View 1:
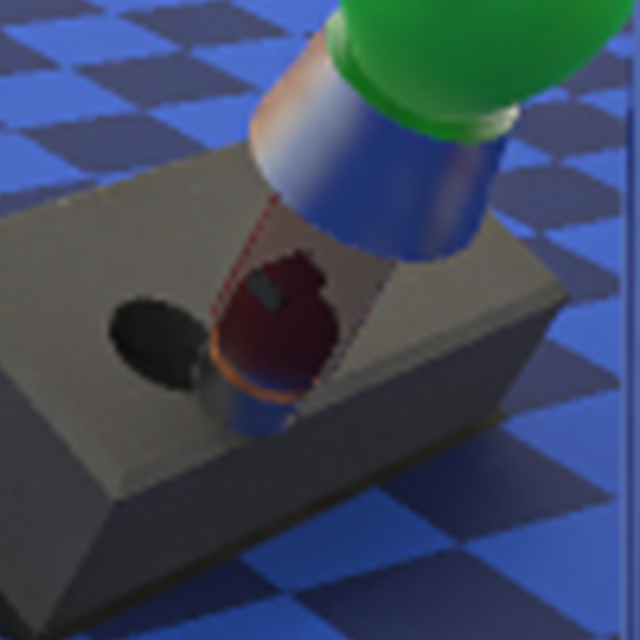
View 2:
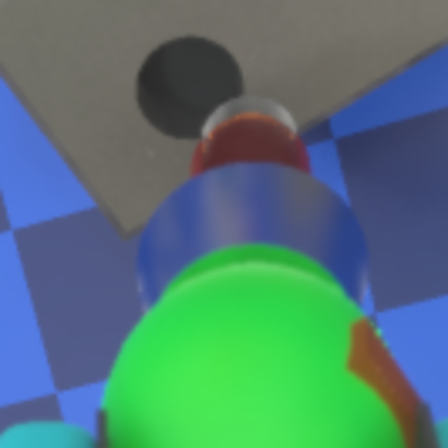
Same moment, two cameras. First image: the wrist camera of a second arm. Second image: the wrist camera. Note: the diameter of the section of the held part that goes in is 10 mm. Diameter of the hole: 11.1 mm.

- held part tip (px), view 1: x=242, y=395
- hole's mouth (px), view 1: x=165, y=344
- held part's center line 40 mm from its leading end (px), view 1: x=428, y=57
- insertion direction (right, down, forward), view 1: [-0.43, 0.80, 0.42]
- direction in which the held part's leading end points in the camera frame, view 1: [-0.40, 0.80, 0.44]
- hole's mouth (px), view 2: x=189, y=89
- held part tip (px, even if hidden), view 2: x=250, y=140
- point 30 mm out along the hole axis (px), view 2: x=194, y=228
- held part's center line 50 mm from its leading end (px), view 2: x=254, y=406
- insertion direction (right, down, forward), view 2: [0.02, -0.62, 0.78]
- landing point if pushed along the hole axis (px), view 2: x=249, y=137
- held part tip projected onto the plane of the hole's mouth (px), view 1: x=239, y=400
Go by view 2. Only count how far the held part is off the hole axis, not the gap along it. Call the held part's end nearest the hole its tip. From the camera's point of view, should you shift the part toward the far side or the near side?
The near side
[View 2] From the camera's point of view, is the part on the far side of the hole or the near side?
The far side
